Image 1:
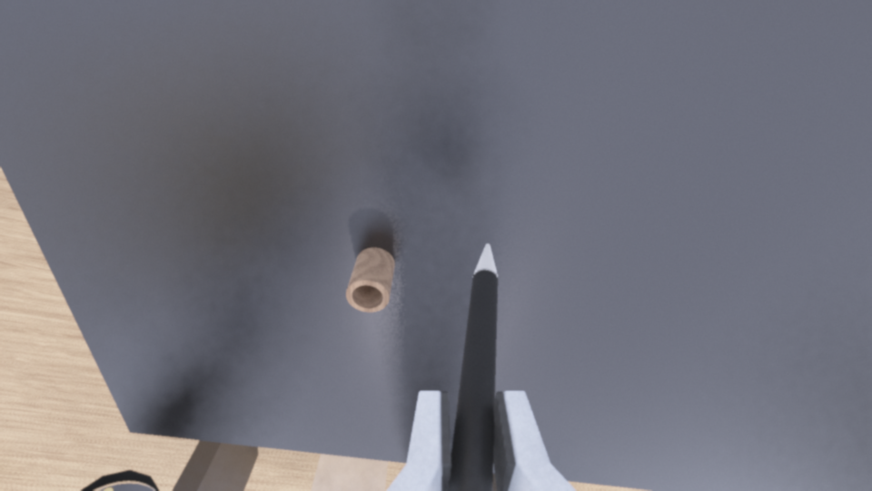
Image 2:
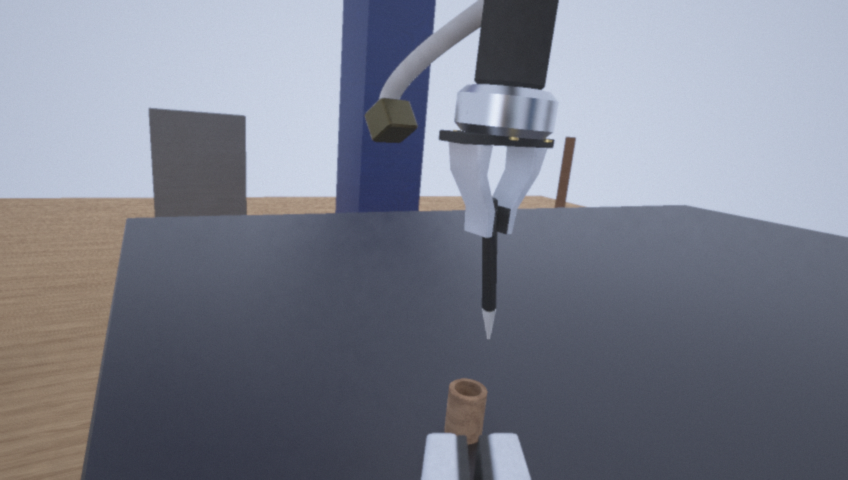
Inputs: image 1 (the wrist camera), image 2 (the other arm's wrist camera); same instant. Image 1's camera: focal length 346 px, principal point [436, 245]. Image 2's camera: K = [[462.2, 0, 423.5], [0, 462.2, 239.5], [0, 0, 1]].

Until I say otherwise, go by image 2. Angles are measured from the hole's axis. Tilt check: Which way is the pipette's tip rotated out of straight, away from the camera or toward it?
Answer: The tip is rotated 7° away from the camera.
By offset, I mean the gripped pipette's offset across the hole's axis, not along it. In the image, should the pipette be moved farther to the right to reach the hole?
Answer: No
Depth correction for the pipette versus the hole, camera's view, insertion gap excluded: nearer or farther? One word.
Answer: nearer
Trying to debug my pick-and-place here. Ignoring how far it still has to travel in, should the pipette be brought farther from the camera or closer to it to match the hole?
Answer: Closer
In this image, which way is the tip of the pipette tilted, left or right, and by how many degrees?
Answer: Right, 6 degrees
